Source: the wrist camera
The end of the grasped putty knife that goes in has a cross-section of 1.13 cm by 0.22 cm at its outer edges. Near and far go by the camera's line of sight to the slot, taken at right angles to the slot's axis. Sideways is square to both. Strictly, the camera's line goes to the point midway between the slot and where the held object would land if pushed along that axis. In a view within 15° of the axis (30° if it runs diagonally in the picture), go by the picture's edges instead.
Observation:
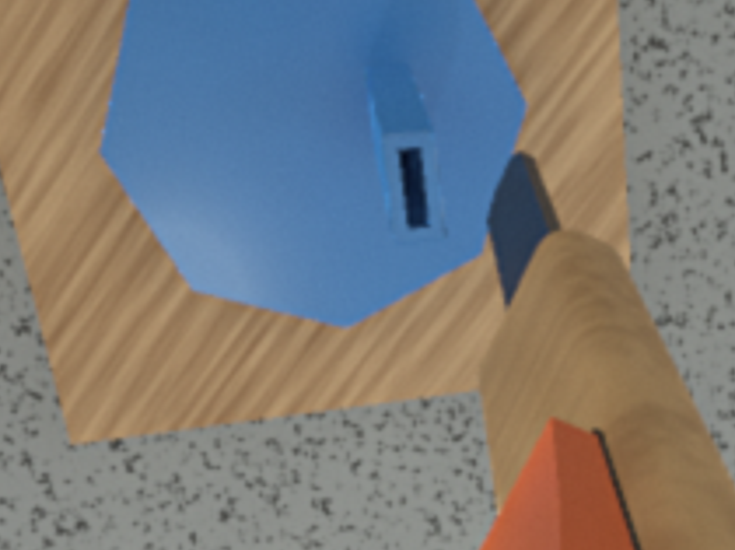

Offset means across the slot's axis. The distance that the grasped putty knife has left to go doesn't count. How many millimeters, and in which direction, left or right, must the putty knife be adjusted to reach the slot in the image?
14 mm, left

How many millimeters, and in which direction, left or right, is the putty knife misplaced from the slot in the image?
14 mm, right

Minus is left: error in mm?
14 mm

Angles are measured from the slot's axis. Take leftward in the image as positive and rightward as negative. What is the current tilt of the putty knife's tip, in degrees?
-3.1°

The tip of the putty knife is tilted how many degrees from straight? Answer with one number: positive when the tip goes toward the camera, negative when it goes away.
-2.1°

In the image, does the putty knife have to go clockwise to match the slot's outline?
No.

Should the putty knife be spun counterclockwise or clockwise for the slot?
Counterclockwise

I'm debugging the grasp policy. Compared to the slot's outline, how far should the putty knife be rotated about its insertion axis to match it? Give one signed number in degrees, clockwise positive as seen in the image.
-30.5°
